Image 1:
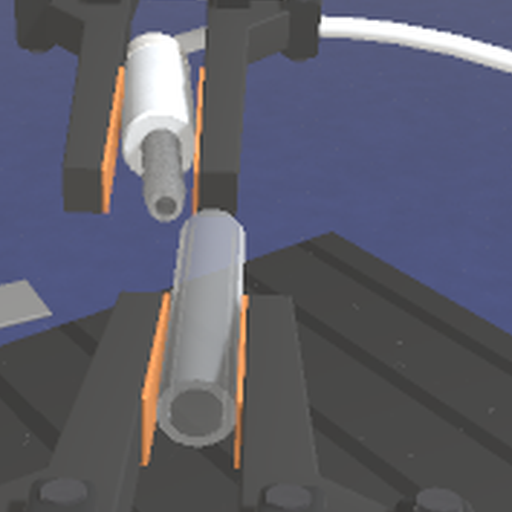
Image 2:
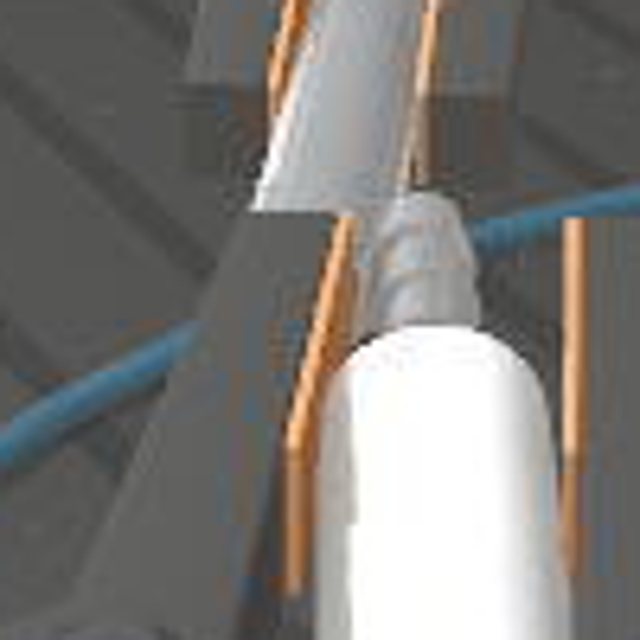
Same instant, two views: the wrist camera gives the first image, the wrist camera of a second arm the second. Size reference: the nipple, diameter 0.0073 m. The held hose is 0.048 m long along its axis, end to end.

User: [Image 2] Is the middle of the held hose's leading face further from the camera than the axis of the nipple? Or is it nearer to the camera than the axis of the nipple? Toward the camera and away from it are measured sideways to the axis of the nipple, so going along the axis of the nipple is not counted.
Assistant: further
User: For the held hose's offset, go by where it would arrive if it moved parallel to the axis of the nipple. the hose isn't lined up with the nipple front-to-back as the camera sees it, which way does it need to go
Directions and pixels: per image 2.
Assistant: forward, toward the camera
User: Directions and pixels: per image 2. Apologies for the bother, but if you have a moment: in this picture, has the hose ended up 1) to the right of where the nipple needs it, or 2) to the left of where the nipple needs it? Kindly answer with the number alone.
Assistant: 2
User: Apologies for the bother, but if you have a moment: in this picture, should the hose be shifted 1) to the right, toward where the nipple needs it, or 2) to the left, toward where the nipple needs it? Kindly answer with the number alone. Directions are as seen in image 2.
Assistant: 1
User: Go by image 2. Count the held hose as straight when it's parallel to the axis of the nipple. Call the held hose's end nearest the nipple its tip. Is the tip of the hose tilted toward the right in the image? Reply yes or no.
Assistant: no
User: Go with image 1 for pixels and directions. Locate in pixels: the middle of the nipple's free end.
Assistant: [165, 206]
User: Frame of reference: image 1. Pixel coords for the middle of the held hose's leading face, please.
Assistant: [212, 237]
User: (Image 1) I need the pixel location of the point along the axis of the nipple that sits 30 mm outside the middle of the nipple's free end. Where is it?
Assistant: [173, 300]
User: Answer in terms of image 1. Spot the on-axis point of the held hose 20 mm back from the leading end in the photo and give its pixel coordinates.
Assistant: [206, 300]
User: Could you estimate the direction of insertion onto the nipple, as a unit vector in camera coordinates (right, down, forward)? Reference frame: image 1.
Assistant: [-0.12, -0.39, 0.91]
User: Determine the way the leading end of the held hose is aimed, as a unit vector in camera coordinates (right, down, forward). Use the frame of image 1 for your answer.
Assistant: [0.00, -0.40, 0.92]
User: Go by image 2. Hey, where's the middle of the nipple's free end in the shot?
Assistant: [420, 227]
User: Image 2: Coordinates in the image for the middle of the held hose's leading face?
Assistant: [308, 290]
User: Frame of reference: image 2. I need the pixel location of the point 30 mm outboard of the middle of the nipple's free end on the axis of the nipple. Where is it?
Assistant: [409, 39]
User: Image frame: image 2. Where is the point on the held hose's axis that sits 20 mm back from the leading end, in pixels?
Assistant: [340, 157]
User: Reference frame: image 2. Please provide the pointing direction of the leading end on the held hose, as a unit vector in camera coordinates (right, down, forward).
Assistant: [-0.02, 0.38, -0.93]
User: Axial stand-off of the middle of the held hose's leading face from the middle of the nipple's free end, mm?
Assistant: 1 mm
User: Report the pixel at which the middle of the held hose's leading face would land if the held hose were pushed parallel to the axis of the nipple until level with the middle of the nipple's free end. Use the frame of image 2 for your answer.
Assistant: [308, 297]
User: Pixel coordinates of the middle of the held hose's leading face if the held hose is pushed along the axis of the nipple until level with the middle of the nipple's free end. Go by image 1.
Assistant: [212, 234]
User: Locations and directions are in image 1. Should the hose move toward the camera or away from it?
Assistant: toward
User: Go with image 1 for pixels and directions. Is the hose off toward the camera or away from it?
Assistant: away
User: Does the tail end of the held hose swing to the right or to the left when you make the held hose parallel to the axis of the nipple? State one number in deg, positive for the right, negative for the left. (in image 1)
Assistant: 7
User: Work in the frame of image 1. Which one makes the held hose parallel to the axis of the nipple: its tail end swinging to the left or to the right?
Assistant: right
